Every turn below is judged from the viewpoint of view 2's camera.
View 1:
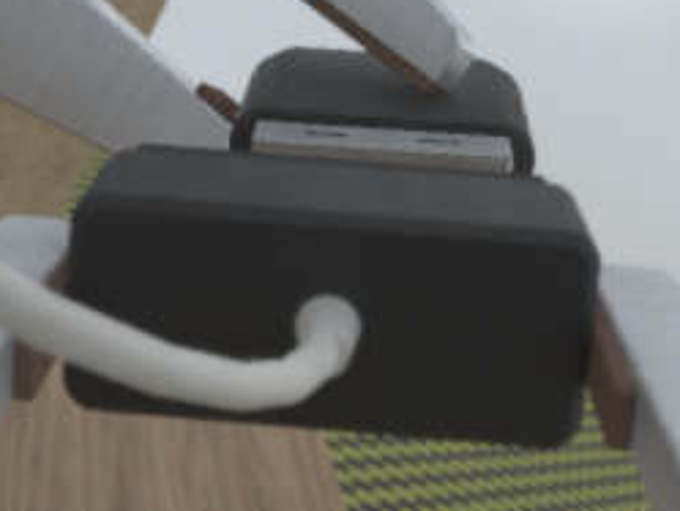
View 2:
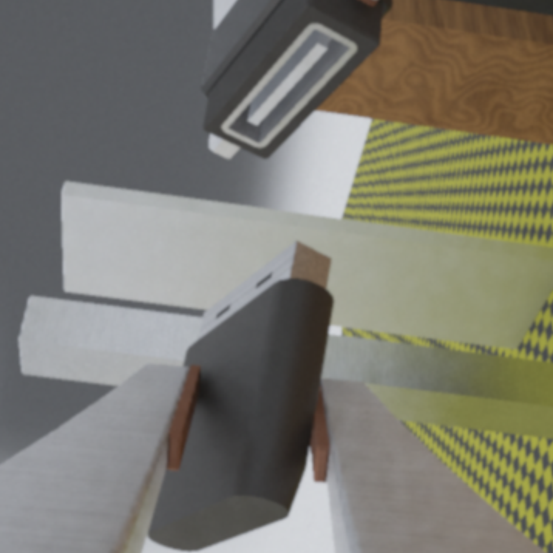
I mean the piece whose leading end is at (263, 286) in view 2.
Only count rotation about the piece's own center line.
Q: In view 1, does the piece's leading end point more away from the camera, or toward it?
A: Toward
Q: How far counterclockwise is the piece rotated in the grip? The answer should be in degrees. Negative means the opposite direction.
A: -29
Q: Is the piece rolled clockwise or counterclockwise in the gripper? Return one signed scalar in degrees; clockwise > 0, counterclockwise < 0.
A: 29
